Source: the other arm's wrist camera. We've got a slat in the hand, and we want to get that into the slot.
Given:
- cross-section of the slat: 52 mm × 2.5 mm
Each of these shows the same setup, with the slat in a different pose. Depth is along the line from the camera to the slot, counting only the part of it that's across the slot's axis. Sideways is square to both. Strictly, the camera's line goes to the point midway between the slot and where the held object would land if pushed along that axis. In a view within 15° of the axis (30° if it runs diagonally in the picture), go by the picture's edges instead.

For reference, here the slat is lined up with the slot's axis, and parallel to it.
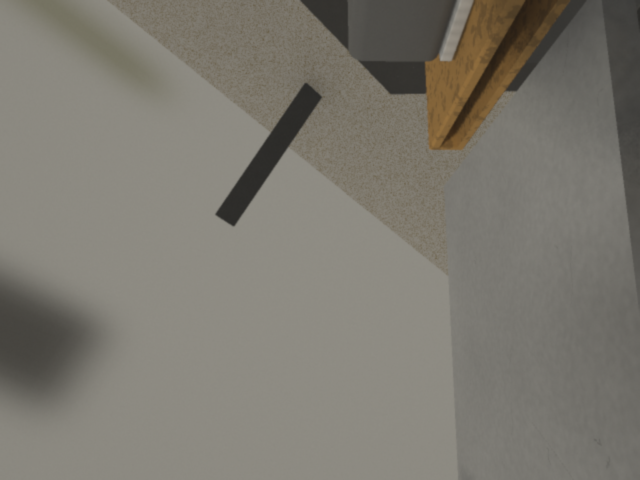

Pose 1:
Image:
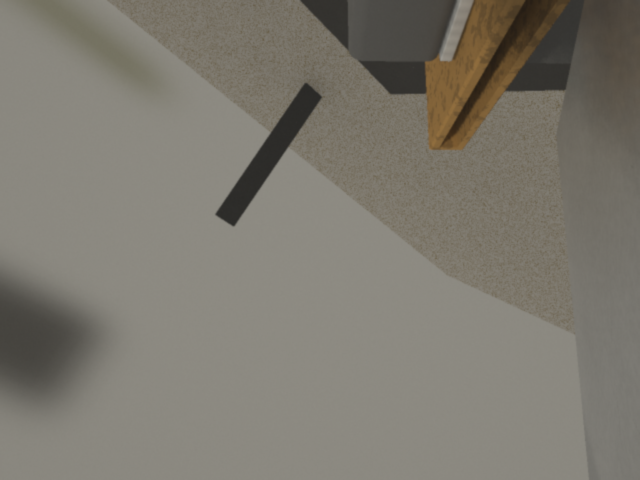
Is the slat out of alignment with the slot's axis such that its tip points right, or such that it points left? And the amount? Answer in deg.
0 degrees
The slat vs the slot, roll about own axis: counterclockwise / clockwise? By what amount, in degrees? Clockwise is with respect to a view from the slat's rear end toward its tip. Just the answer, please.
counterclockwise, 20 degrees
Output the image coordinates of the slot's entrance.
[495, 72]

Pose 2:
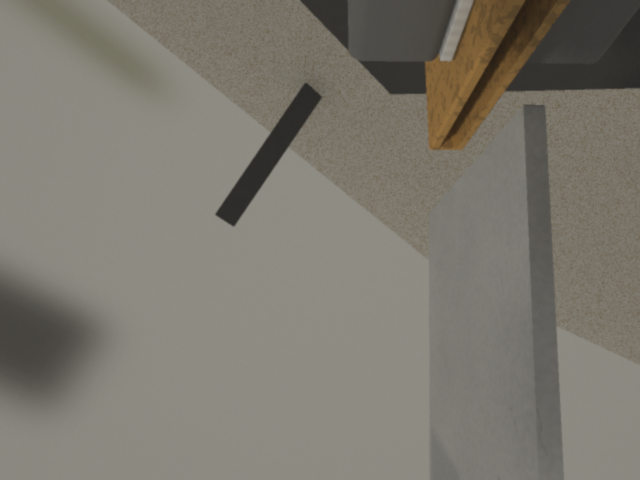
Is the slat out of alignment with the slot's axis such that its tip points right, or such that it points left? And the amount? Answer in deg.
right, 2 degrees
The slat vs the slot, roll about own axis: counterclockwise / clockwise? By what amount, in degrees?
clockwise, 1 degree
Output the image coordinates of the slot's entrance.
[495, 72]

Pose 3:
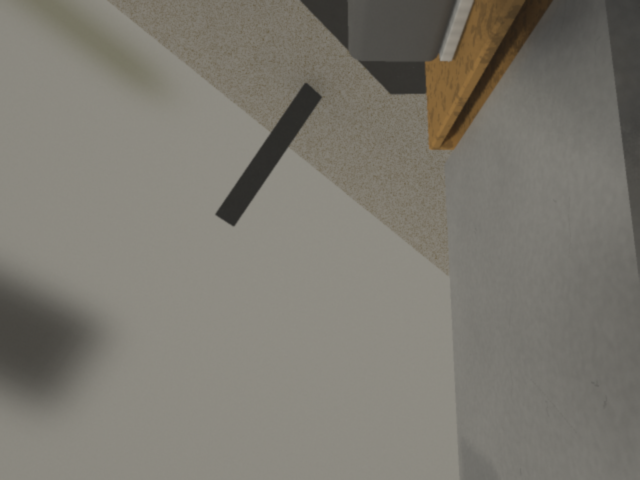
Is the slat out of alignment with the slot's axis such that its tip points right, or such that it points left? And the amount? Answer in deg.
0 degrees
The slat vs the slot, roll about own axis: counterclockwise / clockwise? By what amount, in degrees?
0 degrees
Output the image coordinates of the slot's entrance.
[495, 72]

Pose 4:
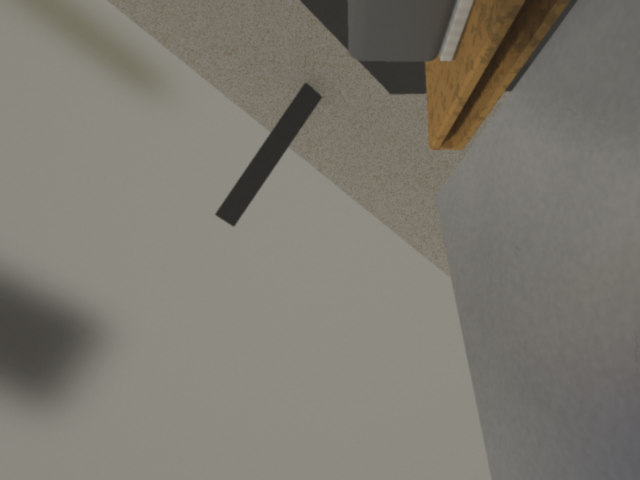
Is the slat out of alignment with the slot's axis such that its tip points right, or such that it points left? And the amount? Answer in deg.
left, 10 degrees
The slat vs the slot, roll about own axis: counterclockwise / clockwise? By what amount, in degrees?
clockwise, 11 degrees
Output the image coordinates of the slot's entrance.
[495, 72]

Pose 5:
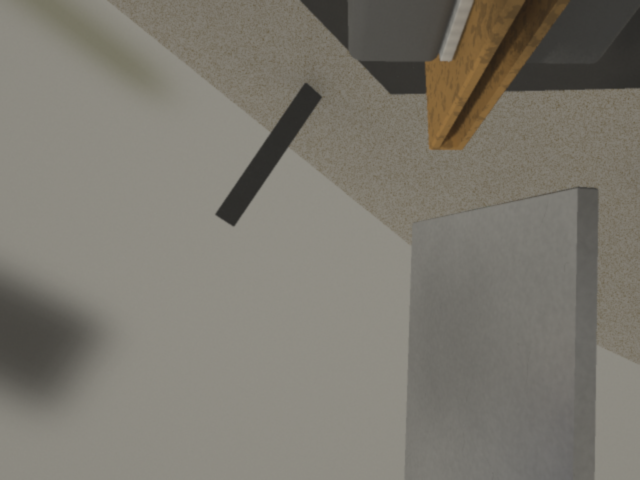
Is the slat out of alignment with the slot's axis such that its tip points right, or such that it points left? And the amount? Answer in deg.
right, 5 degrees
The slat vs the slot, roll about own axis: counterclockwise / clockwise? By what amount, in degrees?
clockwise, 10 degrees
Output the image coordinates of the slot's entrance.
[495, 72]

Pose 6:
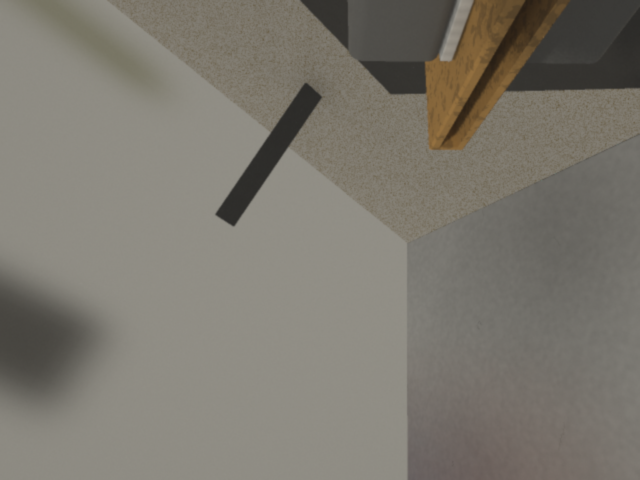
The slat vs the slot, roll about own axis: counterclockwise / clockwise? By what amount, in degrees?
clockwise, 26 degrees
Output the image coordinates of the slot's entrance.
[495, 72]

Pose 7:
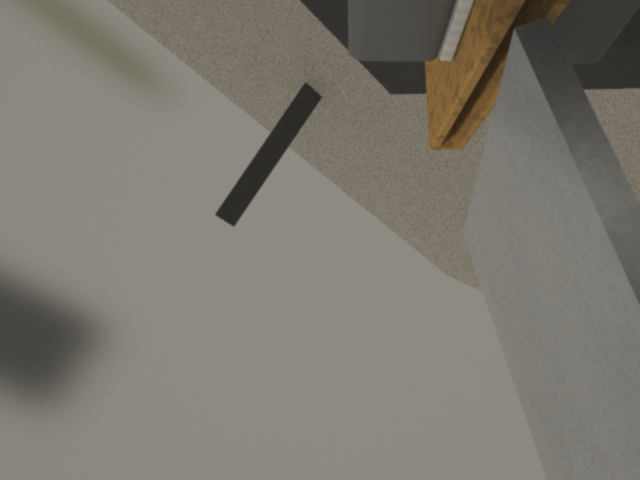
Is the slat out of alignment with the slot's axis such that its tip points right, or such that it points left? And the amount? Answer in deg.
left, 15 degrees
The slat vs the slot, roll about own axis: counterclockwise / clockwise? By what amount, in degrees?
counterclockwise, 10 degrees
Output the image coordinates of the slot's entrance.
[495, 72]
